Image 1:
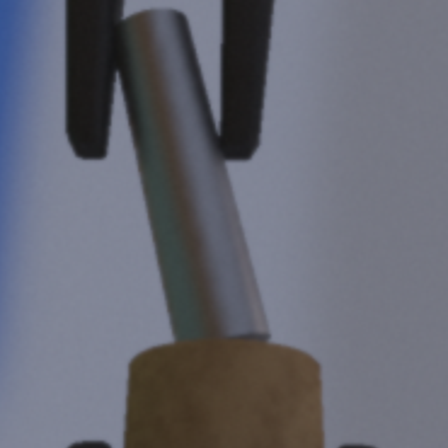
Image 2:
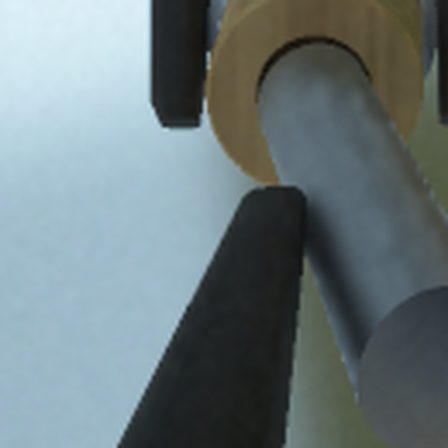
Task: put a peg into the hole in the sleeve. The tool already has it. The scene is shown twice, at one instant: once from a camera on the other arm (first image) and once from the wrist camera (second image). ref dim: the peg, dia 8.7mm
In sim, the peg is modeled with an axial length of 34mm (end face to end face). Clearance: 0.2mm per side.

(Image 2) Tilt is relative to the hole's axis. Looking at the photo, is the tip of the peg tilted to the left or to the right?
To the left.
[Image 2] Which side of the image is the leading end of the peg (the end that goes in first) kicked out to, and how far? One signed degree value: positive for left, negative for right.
14°
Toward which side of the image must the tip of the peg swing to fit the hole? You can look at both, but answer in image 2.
Right
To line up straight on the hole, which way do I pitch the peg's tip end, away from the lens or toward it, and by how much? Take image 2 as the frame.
Toward the lens, 5°
